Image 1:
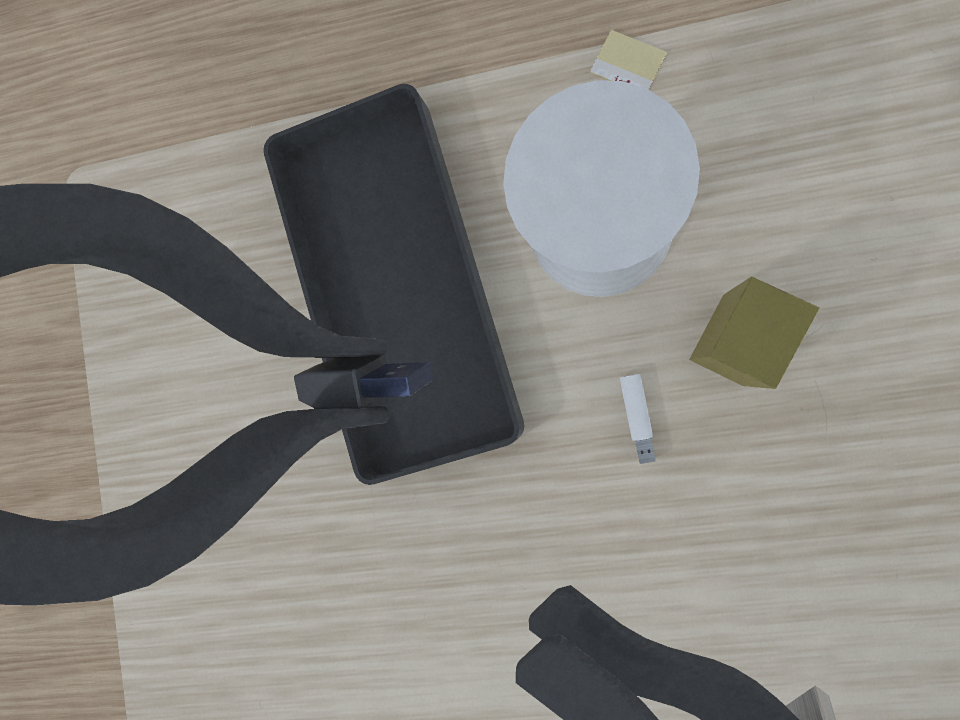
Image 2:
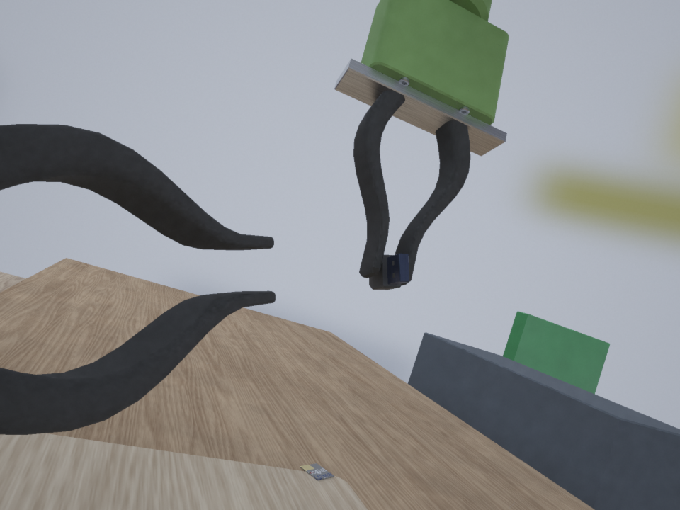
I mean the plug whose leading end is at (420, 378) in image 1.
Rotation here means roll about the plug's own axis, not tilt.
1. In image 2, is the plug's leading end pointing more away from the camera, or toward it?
toward
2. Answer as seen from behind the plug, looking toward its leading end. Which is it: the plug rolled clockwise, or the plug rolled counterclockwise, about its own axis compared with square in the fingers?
clockwise
